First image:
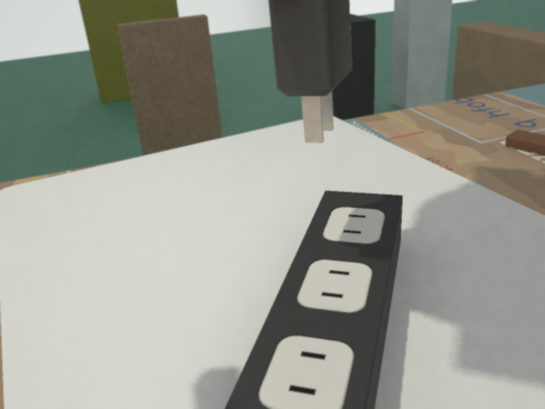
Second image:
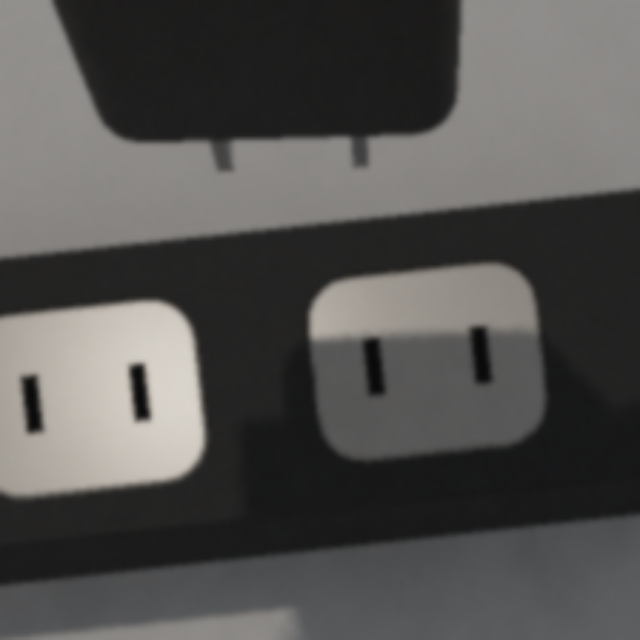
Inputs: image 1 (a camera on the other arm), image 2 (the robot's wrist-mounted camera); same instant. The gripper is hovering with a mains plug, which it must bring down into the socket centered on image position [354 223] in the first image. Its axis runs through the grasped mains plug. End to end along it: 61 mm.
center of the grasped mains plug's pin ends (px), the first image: (319, 136)
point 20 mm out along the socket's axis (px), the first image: (354, 177)
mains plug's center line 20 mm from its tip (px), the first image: (315, 78)
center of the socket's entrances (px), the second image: (427, 360)
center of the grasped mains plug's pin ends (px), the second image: (292, 138)
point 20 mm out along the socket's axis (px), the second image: (425, 305)
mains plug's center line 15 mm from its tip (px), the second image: (279, 57)
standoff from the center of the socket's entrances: 40.3 mm
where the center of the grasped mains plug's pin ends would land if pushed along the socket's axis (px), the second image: (323, 283)
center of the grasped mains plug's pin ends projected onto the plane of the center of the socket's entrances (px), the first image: (322, 235)
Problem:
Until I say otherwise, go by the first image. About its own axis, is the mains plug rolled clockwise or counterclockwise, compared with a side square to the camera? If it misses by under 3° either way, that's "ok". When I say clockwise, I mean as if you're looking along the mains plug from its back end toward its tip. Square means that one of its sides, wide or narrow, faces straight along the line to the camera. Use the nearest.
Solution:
clockwise
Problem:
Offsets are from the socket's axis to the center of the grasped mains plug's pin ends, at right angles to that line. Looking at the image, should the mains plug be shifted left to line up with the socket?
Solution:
No
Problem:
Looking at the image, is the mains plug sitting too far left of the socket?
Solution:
Yes
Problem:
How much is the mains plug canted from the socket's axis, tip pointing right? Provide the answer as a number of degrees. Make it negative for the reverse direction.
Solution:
1.8
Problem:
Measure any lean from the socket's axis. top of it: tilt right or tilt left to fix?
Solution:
right
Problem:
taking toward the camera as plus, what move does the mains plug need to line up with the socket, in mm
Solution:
-9.1 mm
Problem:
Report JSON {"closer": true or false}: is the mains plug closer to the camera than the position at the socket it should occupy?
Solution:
{"closer": true}
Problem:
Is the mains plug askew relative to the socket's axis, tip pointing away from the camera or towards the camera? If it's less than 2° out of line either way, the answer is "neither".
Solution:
neither
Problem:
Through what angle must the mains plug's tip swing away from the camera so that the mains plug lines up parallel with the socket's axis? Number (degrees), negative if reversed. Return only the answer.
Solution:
1.3
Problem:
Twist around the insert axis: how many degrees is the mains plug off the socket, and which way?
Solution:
4.1°, clockwise
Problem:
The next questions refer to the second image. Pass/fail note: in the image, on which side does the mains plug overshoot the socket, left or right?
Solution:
Left
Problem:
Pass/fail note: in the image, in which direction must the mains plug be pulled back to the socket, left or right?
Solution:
Right
